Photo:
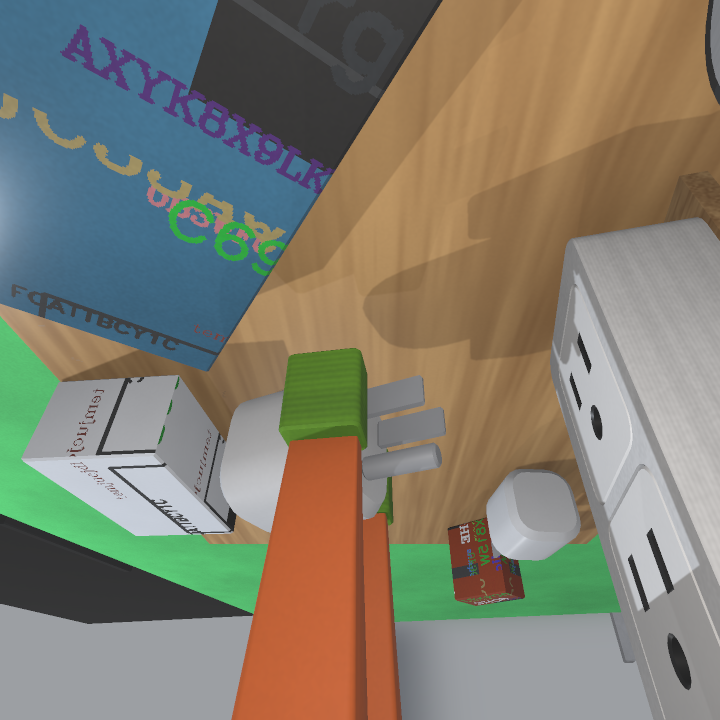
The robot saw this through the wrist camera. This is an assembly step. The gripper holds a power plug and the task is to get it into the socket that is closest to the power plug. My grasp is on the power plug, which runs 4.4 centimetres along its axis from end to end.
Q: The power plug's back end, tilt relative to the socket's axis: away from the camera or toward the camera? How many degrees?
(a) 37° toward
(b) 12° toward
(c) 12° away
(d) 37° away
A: c
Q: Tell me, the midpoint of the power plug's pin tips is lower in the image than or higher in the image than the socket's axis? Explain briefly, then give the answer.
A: Tip at (436, 427), socket at (587, 395)
Gap along the axis ≈ 28.6 mm
Pushed straight in, it lands at (590, 411)
Its miss has a component of 16.6 px down in the image
Scale that way ≈ 5.41 px/mm
Offset = 16.6 / 5.41 = 3.1 mm
=> Lower
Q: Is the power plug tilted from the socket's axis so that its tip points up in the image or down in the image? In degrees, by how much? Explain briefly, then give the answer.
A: Tip at (436, 427)
30 mm back along its center line: (306, 456)
If it were straight, that would be at (292, 442)
The difference has a component of 15.7 px down in the image
At about 4.72 px/mm, that's 15.7 / 4.72 = 3.3 mm
Its back end leans asin(3.3 / 30) = 6° that way, so its tip points up in the image
=> Up, 6°
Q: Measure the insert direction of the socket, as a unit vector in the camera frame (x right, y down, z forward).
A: [0.97, -0.13, -0.18]
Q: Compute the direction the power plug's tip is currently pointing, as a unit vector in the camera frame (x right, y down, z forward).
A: [0.89, -0.26, -0.36]
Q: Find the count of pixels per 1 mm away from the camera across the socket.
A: 1.5
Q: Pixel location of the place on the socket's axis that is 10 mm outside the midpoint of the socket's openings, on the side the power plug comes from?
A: (531, 401)
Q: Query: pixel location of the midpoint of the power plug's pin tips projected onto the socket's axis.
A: (434, 412)
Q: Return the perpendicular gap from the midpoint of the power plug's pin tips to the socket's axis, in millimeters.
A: 3.1 mm
